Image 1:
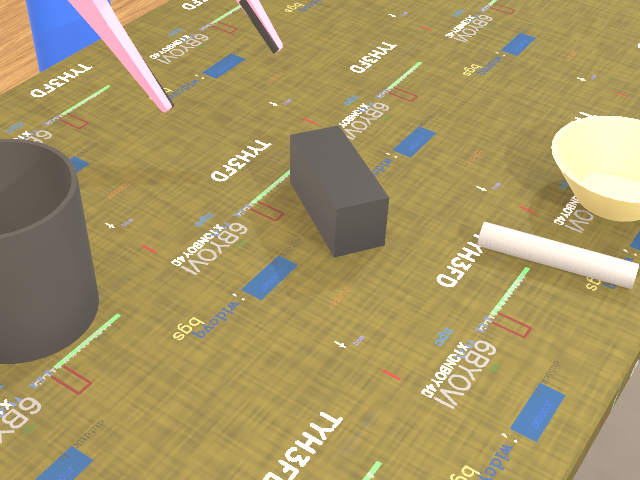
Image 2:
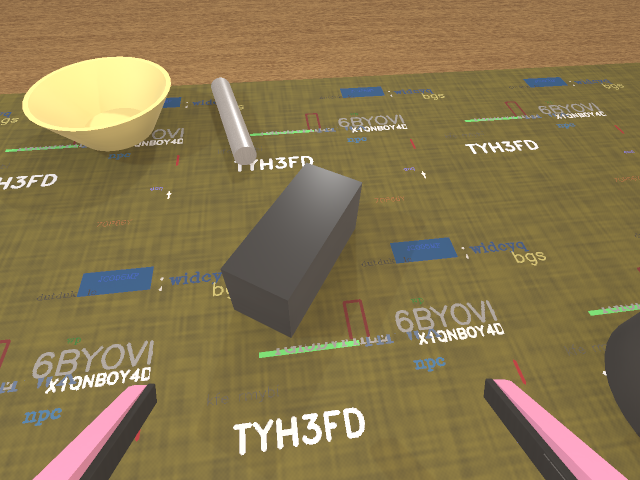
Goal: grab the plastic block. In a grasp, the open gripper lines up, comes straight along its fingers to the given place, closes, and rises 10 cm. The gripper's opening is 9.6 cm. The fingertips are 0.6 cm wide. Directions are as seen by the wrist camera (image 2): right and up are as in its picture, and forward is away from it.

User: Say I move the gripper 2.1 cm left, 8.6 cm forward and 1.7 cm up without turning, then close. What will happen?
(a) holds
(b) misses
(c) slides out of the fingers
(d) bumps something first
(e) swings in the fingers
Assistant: a

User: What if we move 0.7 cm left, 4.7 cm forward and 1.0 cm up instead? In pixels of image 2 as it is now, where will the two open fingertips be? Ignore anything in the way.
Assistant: [190, 322] and [418, 319]

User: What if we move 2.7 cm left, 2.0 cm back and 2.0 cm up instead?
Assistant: [4, 341] and [411, 337]
